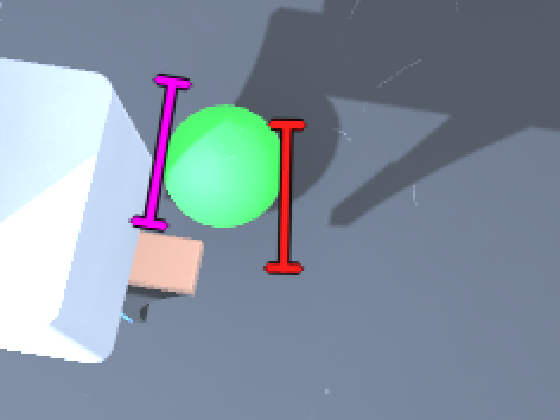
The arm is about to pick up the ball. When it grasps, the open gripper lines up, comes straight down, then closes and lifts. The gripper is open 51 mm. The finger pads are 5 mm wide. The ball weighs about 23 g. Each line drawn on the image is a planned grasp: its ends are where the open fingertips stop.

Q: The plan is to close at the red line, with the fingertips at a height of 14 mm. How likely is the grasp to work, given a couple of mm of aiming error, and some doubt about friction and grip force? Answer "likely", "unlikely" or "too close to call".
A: unlikely
